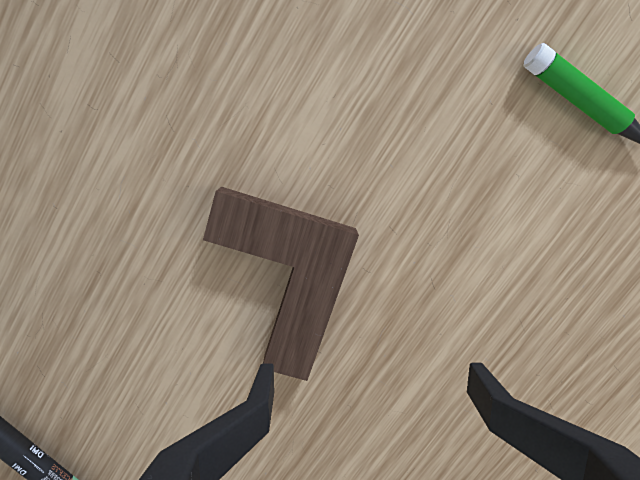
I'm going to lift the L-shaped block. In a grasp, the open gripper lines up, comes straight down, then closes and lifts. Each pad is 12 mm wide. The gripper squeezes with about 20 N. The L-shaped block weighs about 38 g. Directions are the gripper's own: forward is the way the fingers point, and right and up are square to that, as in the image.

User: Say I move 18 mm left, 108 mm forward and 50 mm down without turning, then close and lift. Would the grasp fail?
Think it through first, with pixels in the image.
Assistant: Open fingertips: [260, 351] and [368, 351]
Their height above the table: 4 mm
Way in: clear.
The fingers overlap it by 12 mm from their tips.
Width at the pads: 28 mm
Once gripped, the pads press on it about 5° from head-on.
Weight: about 38 g
Center of mass: [291, 274], 51 mm horizontally from the middle of where it's gripped
The pads can hold that.
Answer: No.

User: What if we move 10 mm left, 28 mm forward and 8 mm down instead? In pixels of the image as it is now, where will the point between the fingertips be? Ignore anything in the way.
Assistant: [335, 356]

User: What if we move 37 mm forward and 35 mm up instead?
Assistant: [362, 247]
